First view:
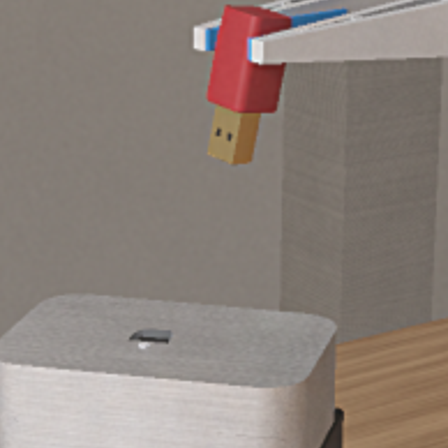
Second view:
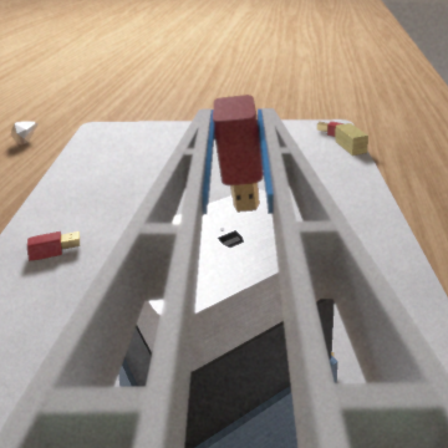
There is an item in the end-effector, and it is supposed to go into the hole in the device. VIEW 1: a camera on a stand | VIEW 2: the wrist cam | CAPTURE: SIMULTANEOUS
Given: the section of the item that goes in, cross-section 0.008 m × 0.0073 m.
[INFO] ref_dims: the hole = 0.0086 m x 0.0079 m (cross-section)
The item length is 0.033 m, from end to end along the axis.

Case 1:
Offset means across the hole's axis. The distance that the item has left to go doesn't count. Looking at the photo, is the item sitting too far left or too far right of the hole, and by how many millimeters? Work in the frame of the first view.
Too far right, 17 mm
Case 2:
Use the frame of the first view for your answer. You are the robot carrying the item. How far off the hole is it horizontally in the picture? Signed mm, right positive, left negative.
+17 mm
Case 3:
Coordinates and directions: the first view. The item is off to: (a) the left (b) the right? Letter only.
b
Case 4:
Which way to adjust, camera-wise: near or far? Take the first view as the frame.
Near.
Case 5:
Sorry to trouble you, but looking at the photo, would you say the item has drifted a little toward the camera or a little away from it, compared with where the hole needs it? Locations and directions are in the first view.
away
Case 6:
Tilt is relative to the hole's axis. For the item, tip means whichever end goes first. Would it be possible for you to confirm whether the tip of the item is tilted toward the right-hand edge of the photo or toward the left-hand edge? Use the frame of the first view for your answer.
It is tilted toward the left-hand edge.
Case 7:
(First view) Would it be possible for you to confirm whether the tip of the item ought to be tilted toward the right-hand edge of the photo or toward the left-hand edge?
It ought to be tilted toward the right-hand edge.
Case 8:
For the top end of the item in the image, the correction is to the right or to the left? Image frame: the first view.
left
